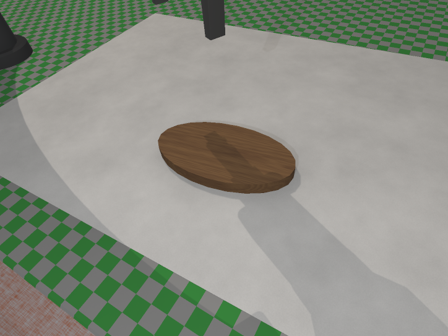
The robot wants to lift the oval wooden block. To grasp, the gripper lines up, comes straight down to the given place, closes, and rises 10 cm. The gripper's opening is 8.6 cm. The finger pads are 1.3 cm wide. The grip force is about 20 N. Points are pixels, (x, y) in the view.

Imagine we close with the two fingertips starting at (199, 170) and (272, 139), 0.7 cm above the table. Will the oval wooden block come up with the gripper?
No.
